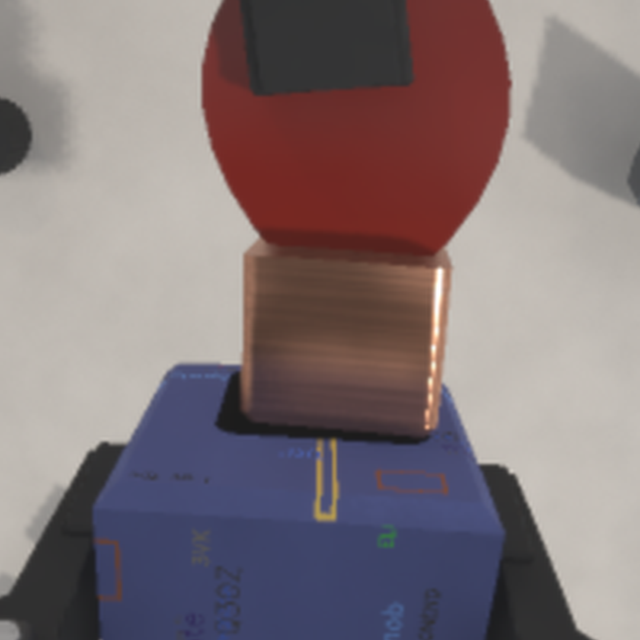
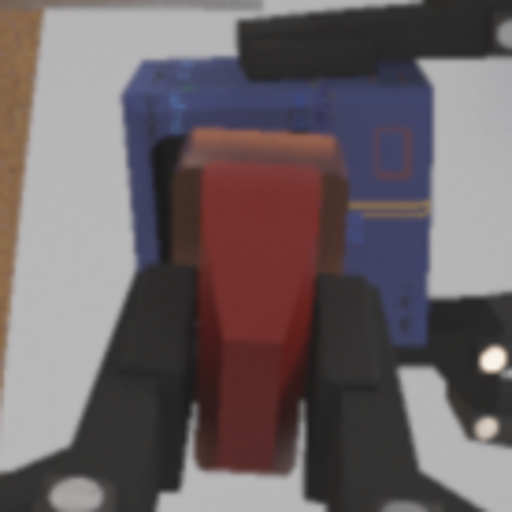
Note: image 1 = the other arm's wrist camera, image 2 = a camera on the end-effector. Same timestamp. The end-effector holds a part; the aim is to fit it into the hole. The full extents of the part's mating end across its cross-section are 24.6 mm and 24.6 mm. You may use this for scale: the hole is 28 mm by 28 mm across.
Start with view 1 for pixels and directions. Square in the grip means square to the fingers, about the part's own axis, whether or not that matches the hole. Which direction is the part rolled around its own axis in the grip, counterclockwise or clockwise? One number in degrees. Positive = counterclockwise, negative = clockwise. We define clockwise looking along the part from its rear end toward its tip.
0.0

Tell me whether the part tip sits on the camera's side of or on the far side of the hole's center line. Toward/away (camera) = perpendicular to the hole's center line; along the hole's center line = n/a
Camera's side

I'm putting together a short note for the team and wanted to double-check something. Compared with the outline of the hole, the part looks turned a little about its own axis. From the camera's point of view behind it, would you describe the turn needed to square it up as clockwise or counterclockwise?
Counterclockwise

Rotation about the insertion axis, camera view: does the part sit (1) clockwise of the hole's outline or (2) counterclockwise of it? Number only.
1
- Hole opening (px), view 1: [322, 402]
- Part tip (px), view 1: [343, 398]
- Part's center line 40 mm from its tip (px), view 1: [357, 98]
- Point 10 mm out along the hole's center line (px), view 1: [326, 333]
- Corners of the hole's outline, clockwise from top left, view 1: [232, 368], [412, 378], [433, 446], [211, 433]
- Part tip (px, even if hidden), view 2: [260, 203]
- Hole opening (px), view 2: [239, 215]
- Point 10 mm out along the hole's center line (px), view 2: [237, 237]
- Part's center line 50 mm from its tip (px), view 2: [252, 346]
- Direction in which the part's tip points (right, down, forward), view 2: [0.15, -0.49, 0.86]
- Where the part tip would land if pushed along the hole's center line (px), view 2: [260, 199]
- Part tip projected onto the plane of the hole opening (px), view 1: [342, 412]
